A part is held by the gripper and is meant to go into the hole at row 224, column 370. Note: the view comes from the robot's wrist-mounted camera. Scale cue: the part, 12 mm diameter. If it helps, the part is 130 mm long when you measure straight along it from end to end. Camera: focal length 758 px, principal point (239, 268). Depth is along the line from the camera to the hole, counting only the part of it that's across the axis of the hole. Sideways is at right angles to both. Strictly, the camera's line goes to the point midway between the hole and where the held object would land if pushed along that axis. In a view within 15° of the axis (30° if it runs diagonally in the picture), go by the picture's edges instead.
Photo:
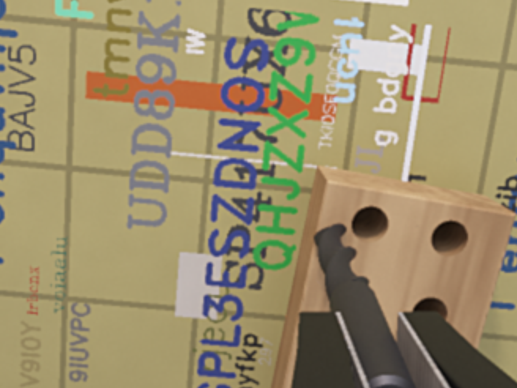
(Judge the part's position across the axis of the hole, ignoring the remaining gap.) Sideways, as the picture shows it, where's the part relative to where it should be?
Too far left

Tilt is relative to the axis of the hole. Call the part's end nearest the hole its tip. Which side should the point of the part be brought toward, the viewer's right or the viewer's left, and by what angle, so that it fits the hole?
The viewer's left, 2°

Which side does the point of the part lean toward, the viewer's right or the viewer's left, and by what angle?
The viewer's right, 2°

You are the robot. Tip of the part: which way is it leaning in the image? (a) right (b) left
a
